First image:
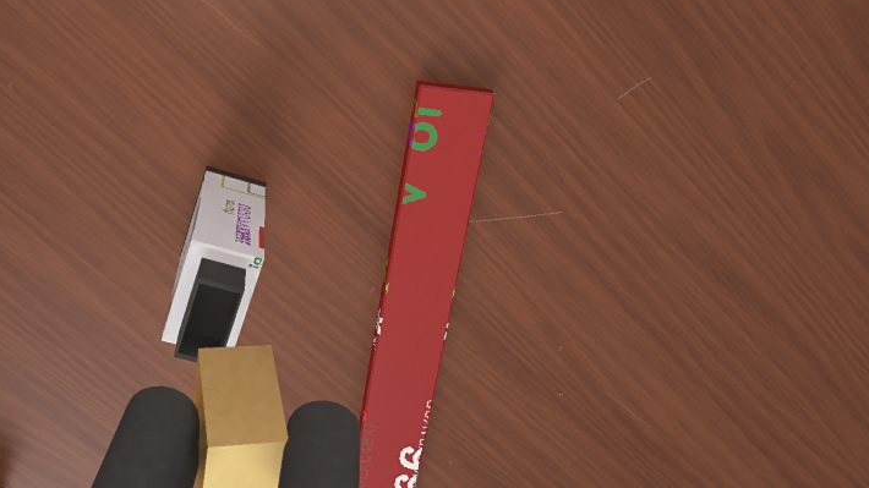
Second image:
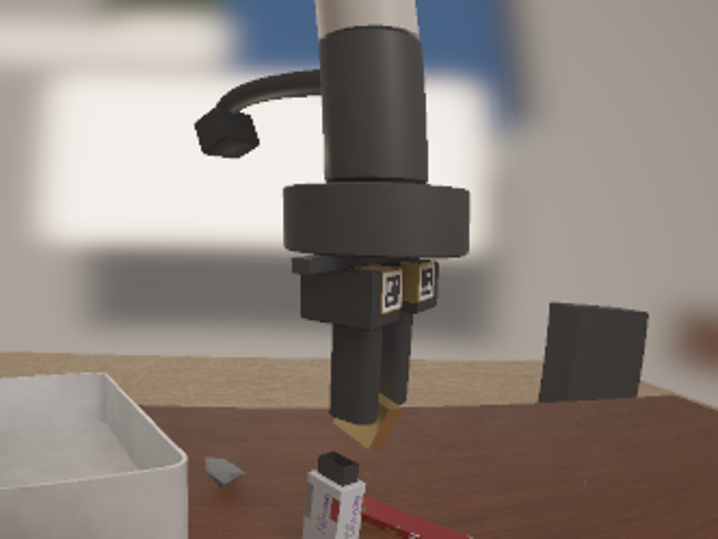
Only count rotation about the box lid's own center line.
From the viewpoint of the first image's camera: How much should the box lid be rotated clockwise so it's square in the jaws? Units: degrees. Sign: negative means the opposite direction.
-6

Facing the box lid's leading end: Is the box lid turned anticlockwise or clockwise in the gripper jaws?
anticlockwise

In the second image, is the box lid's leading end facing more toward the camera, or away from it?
away
